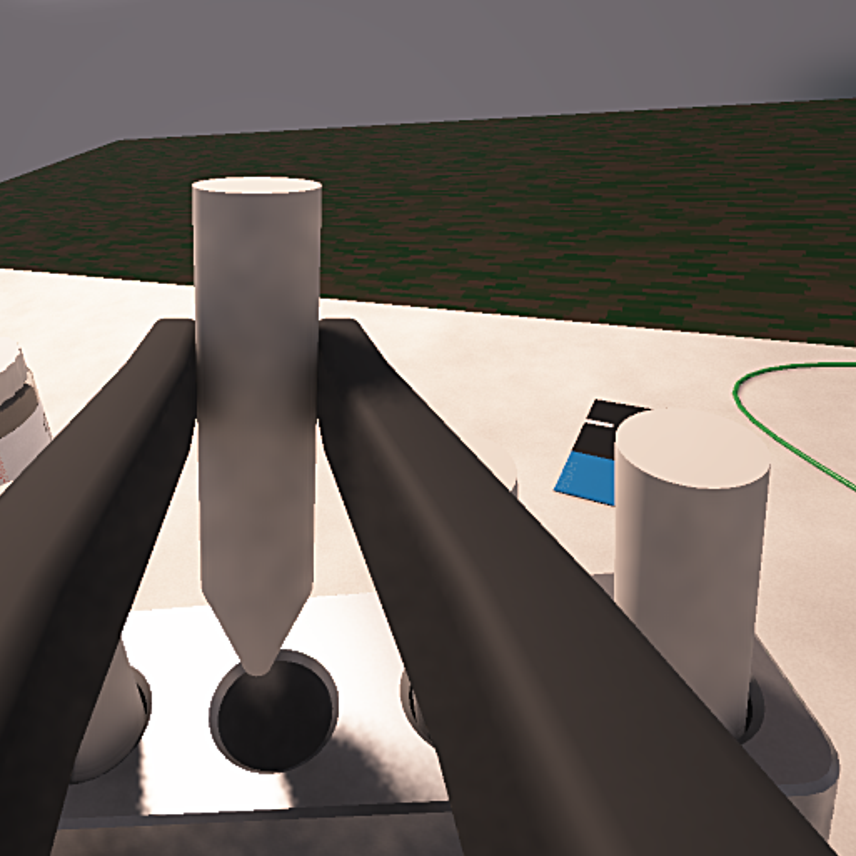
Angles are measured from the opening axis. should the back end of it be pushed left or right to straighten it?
left
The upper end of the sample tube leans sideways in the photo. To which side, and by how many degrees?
Right, 10.6°
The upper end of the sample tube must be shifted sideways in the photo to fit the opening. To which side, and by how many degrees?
Left, 10.6°
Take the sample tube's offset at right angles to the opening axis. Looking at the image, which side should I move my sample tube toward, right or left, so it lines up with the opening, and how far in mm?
Right, 1.4 mm
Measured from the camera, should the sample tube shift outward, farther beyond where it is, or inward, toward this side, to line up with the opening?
Inward
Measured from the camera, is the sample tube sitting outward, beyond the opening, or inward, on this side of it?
Outward
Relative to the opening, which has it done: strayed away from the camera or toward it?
away
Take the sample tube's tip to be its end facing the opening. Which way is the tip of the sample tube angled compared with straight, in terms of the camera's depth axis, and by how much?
Toward the camera, 5.0°
